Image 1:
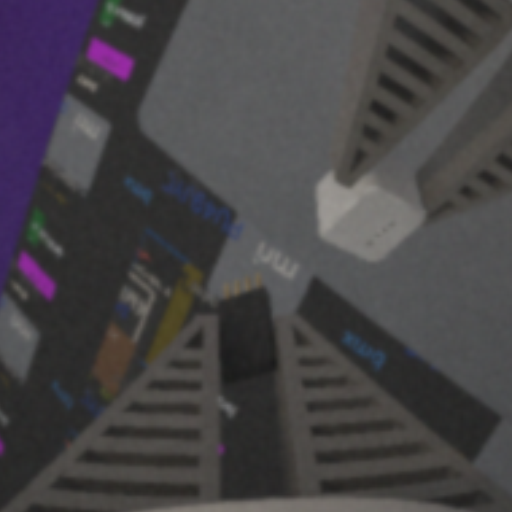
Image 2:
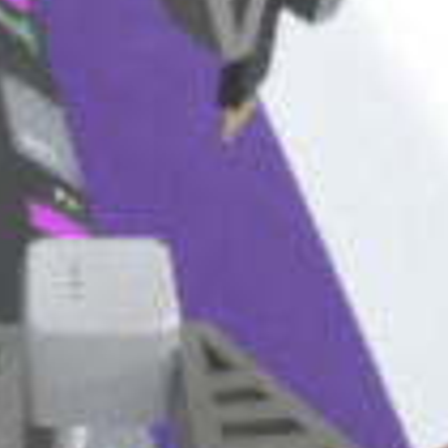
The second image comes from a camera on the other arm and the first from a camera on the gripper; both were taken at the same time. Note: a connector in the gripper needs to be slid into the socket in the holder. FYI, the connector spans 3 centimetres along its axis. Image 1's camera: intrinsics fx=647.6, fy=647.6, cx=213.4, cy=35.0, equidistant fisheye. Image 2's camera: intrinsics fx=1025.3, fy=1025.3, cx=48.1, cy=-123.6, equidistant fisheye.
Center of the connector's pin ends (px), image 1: [242, 280]
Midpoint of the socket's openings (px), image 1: [381, 234]
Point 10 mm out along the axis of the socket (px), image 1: [387, 264]
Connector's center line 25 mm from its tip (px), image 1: [247, 357]
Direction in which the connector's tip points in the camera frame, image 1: [0.00, -0.30, 0.95]
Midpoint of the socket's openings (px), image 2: [74, 278]
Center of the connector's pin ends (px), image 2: [236, 125]
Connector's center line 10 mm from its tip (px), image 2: [246, 70]
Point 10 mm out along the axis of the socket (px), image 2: [75, 213]
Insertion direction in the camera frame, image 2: [0.00, 0.97, 0.24]
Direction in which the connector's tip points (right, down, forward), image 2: [-0.04, 0.91, 0.41]
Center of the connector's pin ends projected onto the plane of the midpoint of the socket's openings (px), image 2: [232, 183]
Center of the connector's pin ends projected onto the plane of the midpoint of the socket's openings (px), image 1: [244, 249]
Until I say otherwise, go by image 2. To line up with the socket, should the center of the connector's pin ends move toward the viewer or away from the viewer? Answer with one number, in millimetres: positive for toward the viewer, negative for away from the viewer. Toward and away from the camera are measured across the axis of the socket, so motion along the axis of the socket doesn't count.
25.7
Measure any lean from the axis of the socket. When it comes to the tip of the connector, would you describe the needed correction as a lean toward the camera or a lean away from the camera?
Toward
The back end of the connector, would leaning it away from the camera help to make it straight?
Yes
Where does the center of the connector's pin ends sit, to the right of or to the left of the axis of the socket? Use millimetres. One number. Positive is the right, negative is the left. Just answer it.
20.8
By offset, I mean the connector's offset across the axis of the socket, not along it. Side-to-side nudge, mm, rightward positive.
-20.8 mm
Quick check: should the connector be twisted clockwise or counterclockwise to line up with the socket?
counterclockwise
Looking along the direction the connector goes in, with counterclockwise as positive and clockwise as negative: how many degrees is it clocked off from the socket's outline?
-34°
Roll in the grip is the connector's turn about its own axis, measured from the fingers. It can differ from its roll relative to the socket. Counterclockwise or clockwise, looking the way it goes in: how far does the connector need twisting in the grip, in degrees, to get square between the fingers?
clockwise, 23 degrees
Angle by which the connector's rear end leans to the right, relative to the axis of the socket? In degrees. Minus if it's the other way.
3
